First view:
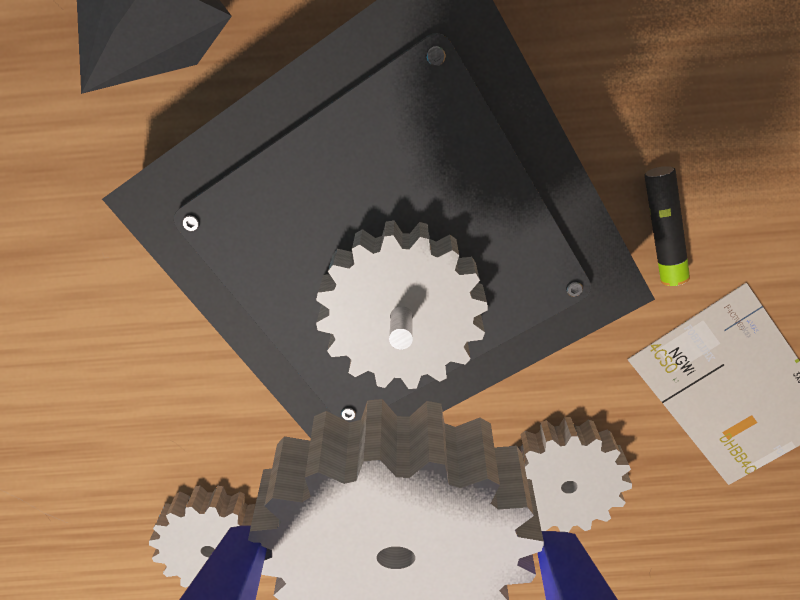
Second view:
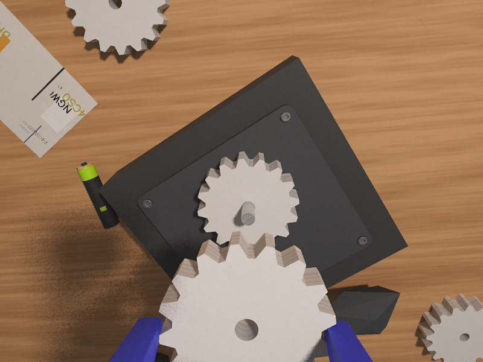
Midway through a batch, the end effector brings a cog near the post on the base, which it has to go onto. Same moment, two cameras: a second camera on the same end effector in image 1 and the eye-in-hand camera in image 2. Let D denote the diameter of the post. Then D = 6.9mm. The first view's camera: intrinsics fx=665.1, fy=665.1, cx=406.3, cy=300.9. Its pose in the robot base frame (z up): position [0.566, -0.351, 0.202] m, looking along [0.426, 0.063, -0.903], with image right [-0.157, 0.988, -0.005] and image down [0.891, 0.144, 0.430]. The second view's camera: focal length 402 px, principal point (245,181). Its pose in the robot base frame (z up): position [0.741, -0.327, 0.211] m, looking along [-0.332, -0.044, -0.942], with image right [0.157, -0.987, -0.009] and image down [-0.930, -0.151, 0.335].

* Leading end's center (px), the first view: (396,495)
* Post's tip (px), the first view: (400,339)
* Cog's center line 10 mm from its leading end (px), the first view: (396,539)
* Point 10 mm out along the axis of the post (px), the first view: (400,356)
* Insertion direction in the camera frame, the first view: [0.00, -0.43, 0.90]
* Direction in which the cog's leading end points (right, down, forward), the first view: [0.00, -0.59, 0.81]
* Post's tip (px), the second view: (248,219)
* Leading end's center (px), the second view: (247,308)
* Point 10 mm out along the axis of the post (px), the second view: (248,228)
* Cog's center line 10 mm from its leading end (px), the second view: (246,323)
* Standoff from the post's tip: 67.5 mm
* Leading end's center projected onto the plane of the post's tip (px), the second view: (247,221)
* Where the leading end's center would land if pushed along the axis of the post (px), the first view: (401,335)

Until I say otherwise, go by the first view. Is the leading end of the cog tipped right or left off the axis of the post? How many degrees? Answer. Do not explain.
1° left

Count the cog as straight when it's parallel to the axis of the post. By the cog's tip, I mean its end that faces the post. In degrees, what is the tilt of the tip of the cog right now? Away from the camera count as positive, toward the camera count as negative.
-10°

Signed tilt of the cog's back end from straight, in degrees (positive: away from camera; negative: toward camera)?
+10°

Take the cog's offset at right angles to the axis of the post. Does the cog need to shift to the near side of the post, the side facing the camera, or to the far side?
far

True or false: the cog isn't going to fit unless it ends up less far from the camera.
False

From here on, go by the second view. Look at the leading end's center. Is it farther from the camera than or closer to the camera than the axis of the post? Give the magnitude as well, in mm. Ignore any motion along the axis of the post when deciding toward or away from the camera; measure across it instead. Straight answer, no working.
1.4 mm farther

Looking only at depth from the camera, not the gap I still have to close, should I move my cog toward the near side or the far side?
Toward the near side.
